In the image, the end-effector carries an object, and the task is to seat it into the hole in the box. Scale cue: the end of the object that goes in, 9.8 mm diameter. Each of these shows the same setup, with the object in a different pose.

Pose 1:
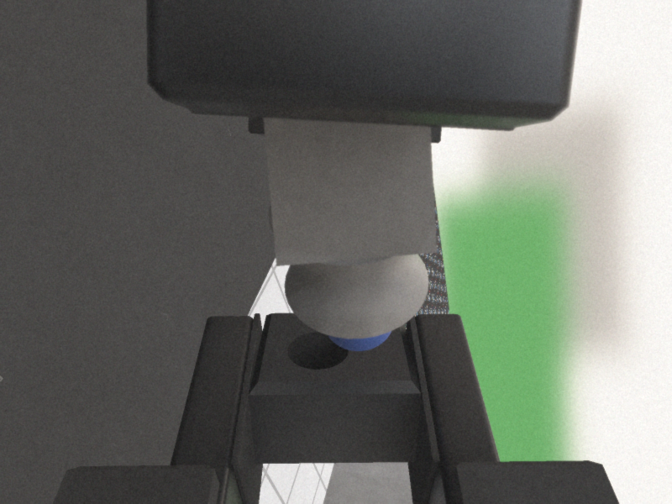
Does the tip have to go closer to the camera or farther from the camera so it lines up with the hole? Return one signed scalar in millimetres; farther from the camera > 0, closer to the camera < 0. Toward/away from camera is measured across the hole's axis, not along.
9.1

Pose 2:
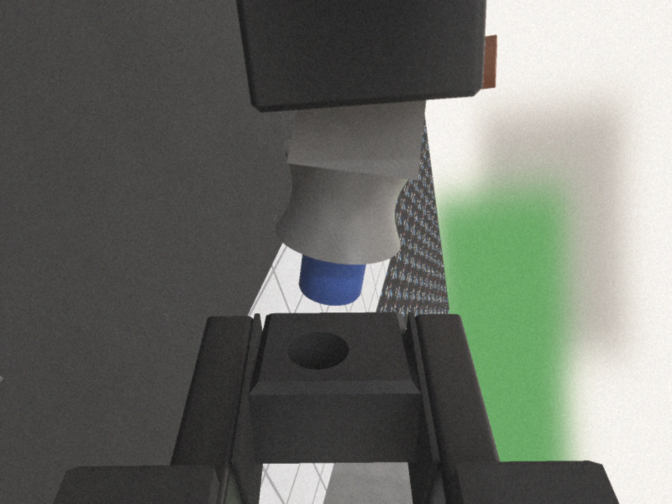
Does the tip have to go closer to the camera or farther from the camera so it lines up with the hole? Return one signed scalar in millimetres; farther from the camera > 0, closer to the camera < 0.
1.6

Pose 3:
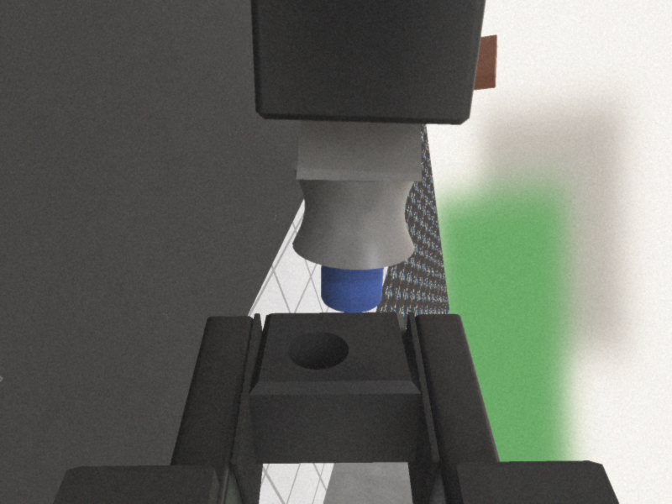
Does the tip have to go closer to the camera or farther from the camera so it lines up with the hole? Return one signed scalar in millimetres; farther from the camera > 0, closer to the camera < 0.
-0.1

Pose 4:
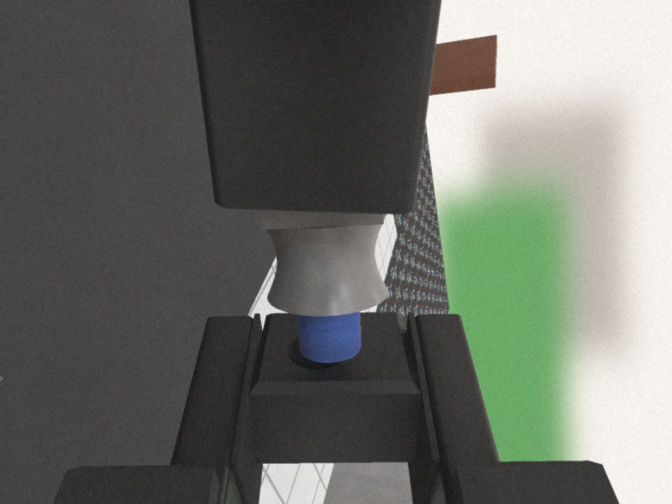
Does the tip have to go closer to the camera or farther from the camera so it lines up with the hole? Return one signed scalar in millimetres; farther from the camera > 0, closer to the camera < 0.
4.1

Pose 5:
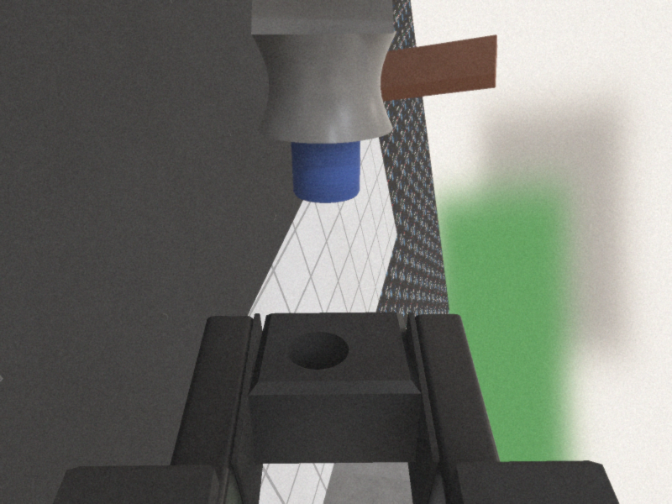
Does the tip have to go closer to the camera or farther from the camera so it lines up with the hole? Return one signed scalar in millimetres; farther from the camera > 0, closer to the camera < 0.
-0.9

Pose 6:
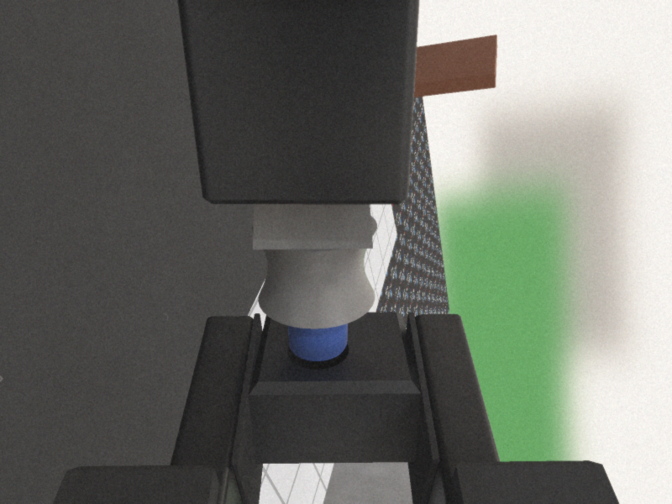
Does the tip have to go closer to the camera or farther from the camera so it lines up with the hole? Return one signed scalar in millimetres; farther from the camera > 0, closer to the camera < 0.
0.0

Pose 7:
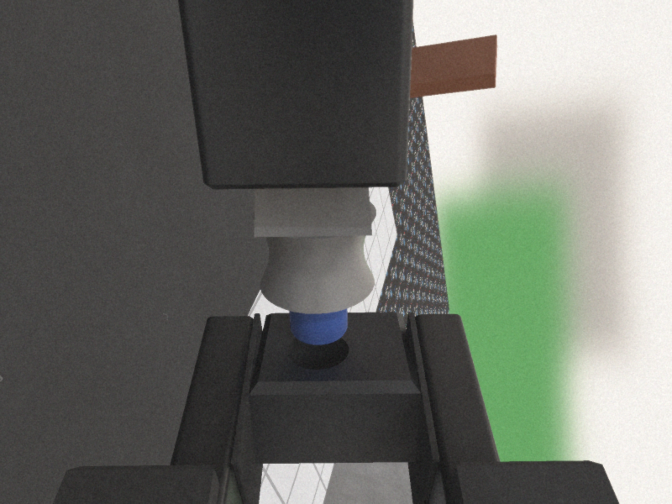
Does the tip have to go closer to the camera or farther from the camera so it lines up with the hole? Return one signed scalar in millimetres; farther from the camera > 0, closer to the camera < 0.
-2.6

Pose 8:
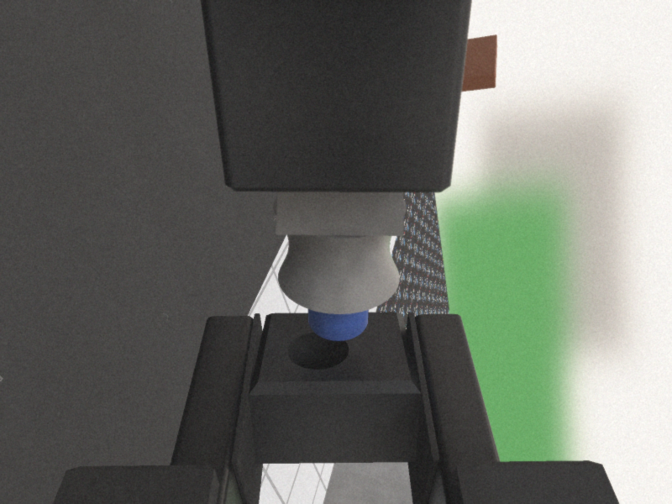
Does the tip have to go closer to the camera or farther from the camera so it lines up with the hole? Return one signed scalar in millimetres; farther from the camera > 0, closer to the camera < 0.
0.1
